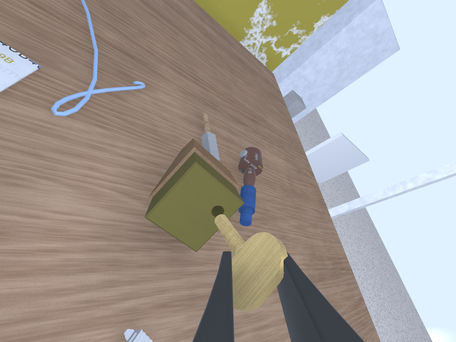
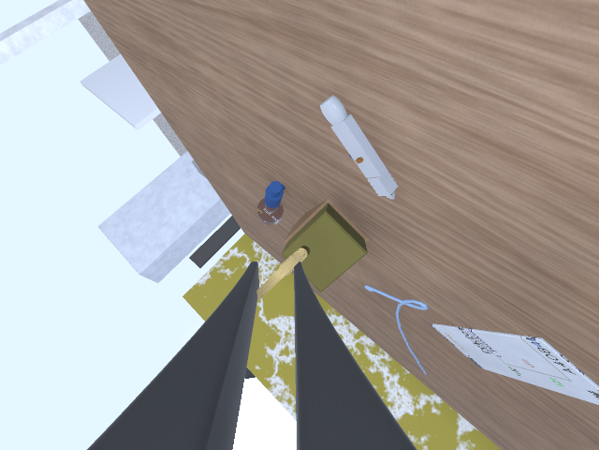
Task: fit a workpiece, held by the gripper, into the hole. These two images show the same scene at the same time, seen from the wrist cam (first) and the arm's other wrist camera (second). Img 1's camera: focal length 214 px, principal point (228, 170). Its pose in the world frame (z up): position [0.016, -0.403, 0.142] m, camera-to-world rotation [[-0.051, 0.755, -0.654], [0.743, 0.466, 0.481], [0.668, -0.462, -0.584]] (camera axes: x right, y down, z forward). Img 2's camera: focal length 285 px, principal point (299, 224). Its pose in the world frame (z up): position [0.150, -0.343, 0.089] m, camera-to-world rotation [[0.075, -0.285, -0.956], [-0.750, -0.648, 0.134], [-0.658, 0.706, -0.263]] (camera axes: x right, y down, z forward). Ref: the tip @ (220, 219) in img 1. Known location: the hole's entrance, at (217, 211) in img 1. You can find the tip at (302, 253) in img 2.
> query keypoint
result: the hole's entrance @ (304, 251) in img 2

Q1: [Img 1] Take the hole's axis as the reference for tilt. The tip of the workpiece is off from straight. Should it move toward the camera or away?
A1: away
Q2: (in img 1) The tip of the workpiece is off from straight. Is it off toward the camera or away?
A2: toward
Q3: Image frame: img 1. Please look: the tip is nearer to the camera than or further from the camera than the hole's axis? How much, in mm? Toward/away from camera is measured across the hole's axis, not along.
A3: 1.6 mm further
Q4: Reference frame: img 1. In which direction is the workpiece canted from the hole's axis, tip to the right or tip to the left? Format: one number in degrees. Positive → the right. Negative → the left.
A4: -11
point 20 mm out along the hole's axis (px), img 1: (222, 228)
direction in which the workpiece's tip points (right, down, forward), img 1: [-0.36, -0.30, 0.88]
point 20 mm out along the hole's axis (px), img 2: (300, 261)
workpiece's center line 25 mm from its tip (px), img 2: (288, 265)
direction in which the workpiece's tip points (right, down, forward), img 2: [0.34, -0.22, 0.91]
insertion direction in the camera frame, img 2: [0.14, -0.27, 0.95]
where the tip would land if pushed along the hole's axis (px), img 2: (303, 249)
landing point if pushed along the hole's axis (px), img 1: (218, 213)
